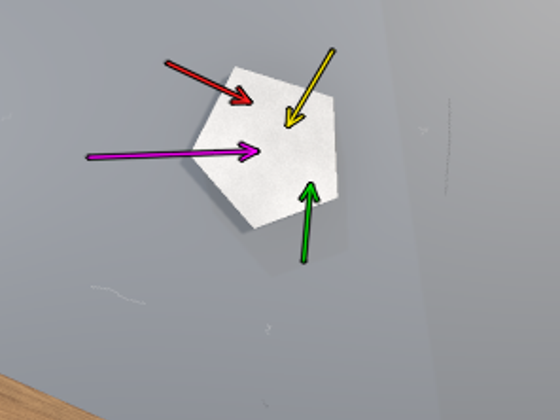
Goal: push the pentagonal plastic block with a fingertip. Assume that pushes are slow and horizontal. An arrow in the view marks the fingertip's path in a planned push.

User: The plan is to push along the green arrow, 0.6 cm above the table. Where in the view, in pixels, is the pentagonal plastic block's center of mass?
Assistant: (272, 150)

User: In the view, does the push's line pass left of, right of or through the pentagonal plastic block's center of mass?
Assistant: Right of it

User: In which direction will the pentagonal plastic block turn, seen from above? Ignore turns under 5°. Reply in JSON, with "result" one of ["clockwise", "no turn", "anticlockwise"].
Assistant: {"result": "anticlockwise"}
